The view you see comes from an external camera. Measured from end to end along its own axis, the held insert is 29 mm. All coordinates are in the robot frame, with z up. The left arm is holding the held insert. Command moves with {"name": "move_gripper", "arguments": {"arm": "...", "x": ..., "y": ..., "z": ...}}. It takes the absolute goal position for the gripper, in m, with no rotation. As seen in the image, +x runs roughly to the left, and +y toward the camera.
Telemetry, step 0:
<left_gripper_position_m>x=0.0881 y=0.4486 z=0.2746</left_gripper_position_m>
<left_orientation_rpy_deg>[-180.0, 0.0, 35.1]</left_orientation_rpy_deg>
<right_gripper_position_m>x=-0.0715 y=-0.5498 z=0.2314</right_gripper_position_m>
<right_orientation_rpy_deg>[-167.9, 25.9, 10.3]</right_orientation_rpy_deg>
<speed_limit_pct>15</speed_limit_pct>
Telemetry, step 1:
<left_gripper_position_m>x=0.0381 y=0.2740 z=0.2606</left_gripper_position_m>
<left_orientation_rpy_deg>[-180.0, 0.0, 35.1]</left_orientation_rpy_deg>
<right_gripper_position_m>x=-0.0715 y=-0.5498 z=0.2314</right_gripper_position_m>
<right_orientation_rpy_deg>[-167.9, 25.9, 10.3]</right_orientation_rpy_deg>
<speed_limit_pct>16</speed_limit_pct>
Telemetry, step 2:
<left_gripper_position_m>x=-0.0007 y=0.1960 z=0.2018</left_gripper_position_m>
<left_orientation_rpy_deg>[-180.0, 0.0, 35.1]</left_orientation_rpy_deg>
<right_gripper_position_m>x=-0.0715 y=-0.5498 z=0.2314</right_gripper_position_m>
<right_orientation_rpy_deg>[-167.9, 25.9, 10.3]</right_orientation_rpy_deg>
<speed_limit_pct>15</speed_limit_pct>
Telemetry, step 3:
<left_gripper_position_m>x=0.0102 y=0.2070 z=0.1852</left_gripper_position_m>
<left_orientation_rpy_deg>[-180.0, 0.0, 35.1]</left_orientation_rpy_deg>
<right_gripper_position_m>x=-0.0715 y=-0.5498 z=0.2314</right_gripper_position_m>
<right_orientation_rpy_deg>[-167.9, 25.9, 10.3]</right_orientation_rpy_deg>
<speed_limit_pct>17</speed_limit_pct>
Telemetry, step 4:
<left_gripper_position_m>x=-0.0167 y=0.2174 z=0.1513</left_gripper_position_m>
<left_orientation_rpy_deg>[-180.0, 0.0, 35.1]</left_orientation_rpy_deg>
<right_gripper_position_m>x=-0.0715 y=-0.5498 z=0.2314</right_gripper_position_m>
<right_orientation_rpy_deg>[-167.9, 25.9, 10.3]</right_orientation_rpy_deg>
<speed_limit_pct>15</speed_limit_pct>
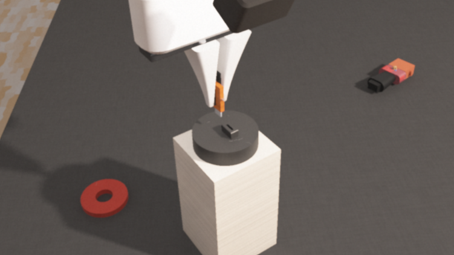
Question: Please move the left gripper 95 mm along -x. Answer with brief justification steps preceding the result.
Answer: Now at x=-0.0167 y=0.2174 z=0.1513
Move by x=-0.0950 y=0.0000 z=0.0000
x: -0.0167 - 0.0950 = -0.1117
y: 0.2174 + 0.0000 = 0.2174
z: 0.1513 + 0.0000 = 0.1513
Answer: {"name": "move_gripper", "arguments": {"arm": "left", "x": -0.1117, "y": 0.2174, "z": 0.1513}}
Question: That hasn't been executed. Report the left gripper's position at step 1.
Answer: x=0.0381 y=0.2740 z=0.2606
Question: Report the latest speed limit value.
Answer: 15%
